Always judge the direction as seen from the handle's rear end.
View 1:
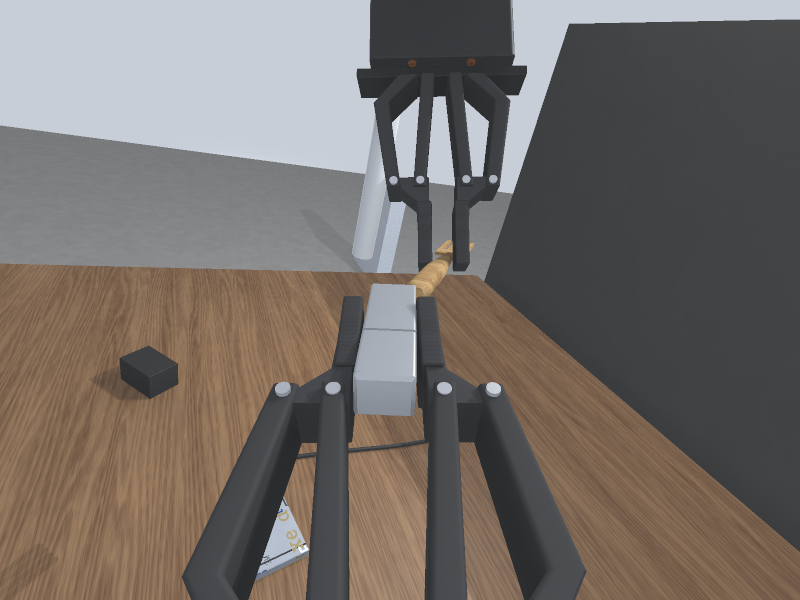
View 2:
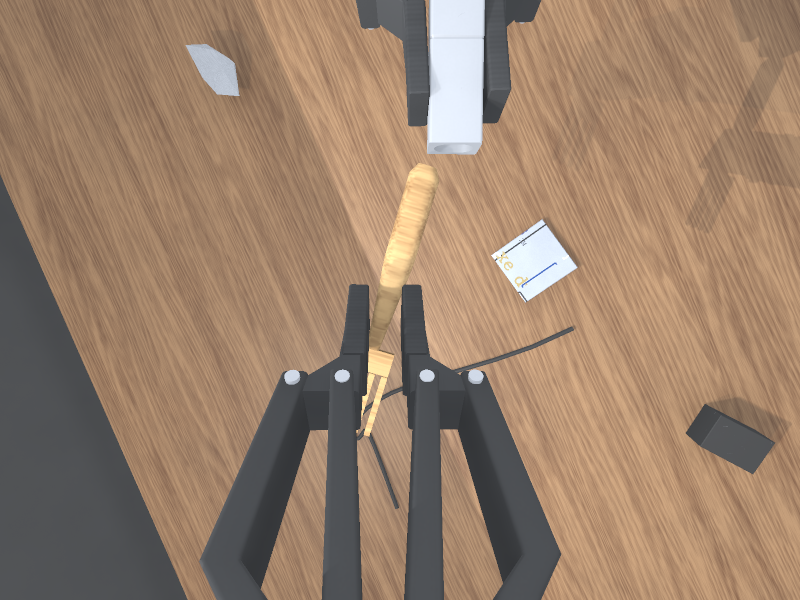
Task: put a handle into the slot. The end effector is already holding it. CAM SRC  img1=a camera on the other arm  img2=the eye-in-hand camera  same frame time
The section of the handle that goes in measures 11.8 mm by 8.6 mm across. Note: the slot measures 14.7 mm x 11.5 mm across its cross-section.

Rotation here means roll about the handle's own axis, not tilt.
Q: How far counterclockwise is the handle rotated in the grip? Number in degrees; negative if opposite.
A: 4
